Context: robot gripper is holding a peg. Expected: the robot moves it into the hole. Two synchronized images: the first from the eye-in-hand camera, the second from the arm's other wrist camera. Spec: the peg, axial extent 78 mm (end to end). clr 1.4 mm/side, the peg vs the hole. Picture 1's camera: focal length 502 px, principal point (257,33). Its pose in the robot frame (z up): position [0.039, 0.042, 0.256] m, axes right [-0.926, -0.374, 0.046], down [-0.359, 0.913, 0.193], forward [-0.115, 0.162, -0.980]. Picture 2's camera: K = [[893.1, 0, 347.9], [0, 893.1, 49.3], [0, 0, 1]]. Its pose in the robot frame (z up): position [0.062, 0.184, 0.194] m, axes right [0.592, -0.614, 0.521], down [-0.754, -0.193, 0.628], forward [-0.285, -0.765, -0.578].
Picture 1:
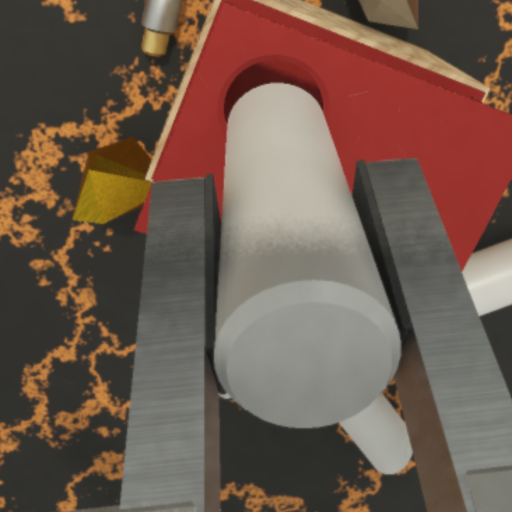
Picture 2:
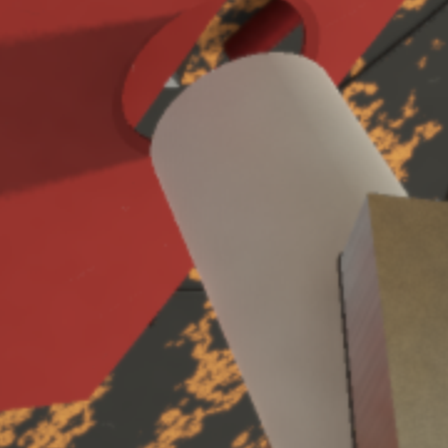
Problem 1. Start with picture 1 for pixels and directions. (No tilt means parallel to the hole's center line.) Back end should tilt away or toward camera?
toward

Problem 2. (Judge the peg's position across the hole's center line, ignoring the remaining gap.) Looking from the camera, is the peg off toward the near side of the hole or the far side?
Far side

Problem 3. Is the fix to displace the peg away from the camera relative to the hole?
No

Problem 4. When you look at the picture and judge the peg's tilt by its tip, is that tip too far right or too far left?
The tip is too far right.

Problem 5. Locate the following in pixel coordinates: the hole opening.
(273,109)

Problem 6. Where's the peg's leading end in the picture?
(275,125)

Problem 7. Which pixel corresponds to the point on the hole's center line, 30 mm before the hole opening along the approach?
(283,149)

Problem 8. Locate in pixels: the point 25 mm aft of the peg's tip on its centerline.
(282,172)

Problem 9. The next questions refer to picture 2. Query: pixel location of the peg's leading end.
(241,119)

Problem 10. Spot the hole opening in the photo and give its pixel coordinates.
(221,77)

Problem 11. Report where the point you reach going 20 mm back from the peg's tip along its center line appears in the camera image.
(295,218)

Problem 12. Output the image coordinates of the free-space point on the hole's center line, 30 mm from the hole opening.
(317,217)

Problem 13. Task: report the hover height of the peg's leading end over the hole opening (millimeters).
9.7

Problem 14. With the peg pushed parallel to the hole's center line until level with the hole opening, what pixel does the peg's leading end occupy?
(213,77)

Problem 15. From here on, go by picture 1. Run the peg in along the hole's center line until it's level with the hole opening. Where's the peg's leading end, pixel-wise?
(273,114)
